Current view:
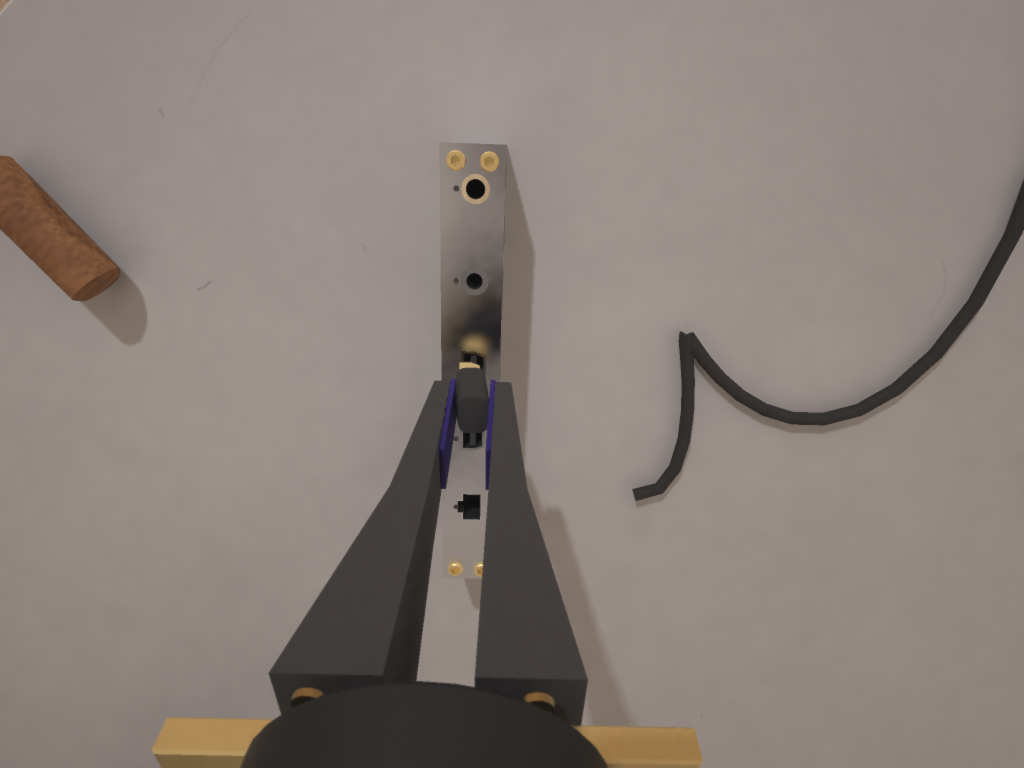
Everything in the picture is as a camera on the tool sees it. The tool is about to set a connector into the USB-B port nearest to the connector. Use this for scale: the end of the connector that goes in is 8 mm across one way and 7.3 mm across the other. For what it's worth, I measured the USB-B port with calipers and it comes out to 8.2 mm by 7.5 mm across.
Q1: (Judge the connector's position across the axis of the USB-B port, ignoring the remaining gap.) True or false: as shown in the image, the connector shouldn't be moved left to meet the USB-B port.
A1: True
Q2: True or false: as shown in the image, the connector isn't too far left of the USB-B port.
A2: False
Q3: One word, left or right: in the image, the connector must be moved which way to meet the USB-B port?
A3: right
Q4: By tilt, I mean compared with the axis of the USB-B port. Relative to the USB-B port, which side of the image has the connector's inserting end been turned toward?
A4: Left
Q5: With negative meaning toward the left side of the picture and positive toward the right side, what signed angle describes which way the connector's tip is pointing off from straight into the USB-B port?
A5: -5.6°
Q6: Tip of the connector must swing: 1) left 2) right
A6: 2
